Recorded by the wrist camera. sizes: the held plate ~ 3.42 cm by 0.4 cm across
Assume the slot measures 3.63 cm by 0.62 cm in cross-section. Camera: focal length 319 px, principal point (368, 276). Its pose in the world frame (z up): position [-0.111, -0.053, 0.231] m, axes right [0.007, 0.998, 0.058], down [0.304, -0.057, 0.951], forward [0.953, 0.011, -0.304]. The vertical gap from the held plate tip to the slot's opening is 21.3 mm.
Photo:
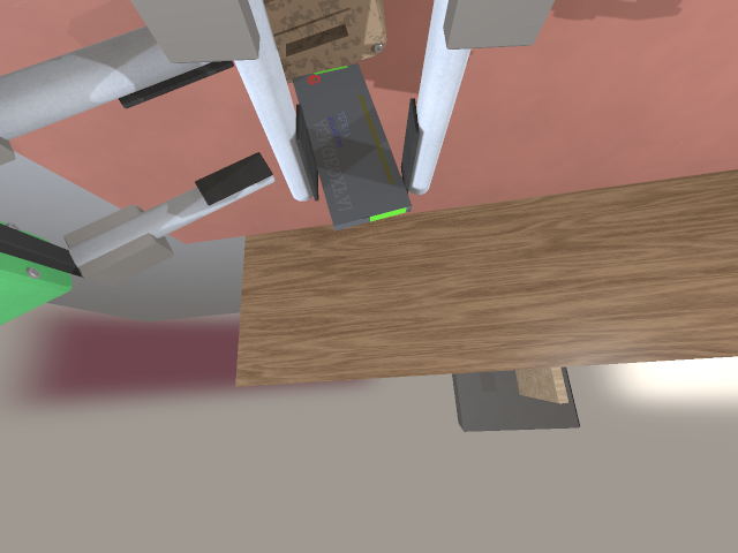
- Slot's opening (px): (314, 41)
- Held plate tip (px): (325, 73)
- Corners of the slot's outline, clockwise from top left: (279, 46), (344, 23), (348, 35), (285, 56)
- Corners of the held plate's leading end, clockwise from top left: (291, 77), (358, 62), (358, 70), (293, 84)
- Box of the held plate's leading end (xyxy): [291, 62, 358, 84]
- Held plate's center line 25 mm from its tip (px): (338, 111)
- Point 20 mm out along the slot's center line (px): (314, 69)
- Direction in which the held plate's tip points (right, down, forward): [-0.28, -0.91, 0.30]
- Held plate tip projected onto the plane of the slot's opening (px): (325, 43)

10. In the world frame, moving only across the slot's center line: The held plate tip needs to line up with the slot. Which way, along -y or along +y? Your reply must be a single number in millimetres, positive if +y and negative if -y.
-6

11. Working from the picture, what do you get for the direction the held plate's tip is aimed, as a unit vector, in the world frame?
[0.01, -0.22, -0.98]

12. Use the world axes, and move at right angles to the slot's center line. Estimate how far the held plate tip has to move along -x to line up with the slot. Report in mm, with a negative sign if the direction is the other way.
1

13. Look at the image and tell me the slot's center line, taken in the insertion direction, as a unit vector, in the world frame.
[0.00, 0.00, -1.00]

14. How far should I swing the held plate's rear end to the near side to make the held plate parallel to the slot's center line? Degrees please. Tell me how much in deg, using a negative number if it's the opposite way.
-2

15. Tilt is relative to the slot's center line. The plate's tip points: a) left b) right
a

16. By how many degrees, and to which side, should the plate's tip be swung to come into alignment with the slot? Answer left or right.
13 degrees, right

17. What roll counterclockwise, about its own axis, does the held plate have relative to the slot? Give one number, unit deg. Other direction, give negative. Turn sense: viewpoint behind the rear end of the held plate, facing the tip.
-15

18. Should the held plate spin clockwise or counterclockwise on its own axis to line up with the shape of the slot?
Counterclockwise

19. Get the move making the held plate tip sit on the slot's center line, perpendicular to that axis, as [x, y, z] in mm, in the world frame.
[-1.4, -5.5, 0.0]
